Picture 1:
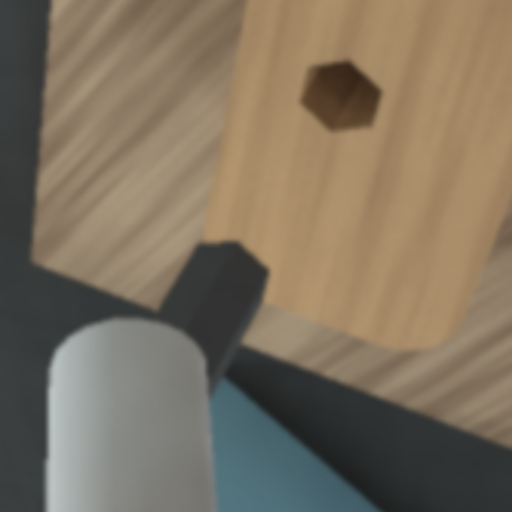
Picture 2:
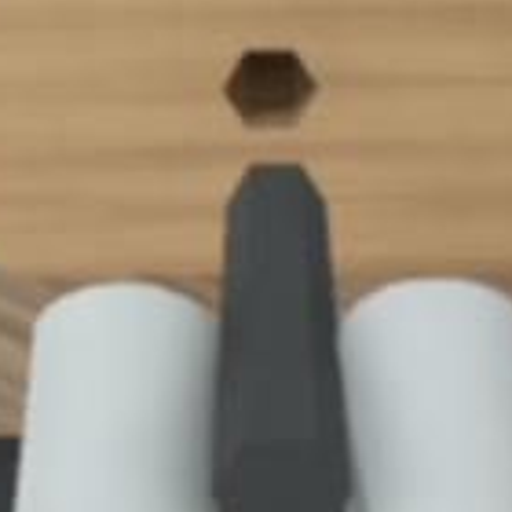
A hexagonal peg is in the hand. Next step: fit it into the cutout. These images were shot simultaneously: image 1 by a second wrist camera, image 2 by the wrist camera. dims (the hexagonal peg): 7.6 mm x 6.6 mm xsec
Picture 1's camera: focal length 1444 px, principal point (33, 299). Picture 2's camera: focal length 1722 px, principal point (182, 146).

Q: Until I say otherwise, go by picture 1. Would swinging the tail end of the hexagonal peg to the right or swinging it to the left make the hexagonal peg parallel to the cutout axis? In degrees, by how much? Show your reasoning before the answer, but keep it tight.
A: Tip at (230, 272)
10 mm back along its center line: (186, 348)
If it were straight, that would be at (186, 348)
The difference has a component of 0.0 px to the right
At about 12.45 px/mm, that's 0.0 / 12.45 = 0.0 mm
Its tail end leans asin(0.0 / 10) = 0° that way
Answer: 0 degrees
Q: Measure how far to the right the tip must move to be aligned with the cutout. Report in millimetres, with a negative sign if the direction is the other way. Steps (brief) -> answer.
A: Tip at (230, 272), cutout at (340, 96)
Gap along the axis ≈ 28.9 mm
Pushed straight in, it lands at (333, 91)
Its miss has a component of 8.0 px to the left
Scale that way ≈ 10.26 px/mm
Offset = 8.0 / 10.26 = 0.8 mm
Answer: 0.8
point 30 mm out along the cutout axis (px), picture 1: (232, 286)
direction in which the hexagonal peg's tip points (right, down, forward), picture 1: [0.44, -0.62, 0.65]
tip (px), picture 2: (276, 203)
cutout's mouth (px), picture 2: (270, 89)
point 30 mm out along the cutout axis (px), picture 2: (271, 218)
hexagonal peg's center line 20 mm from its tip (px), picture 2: (278, 322)
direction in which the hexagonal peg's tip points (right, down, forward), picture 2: [0.04, -0.35, 0.93]
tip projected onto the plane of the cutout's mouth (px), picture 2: (273, 81)
